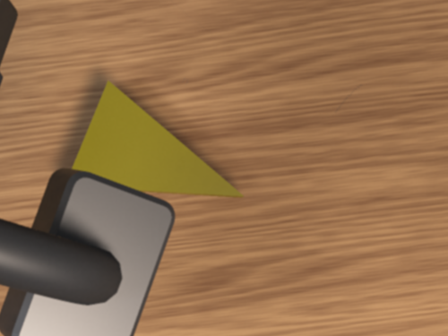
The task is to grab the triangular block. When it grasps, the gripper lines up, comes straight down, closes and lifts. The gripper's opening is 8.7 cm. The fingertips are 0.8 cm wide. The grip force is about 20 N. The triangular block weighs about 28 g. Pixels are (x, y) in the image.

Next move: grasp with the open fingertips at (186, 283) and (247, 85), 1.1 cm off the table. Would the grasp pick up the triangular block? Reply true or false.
true
